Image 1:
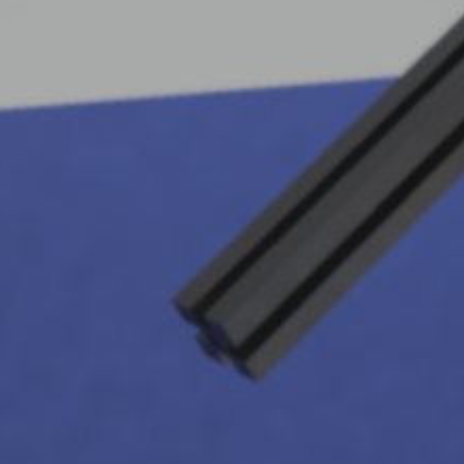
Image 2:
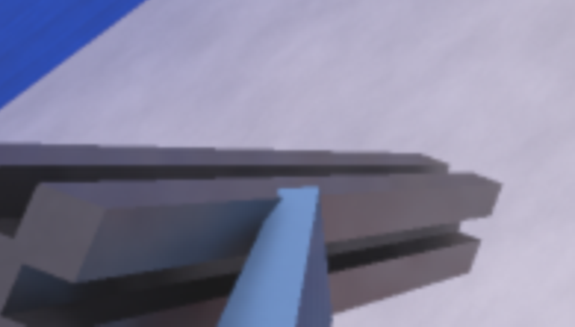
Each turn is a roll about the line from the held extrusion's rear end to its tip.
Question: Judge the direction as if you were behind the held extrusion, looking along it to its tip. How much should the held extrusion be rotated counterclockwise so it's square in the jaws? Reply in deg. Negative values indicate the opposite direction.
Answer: 20
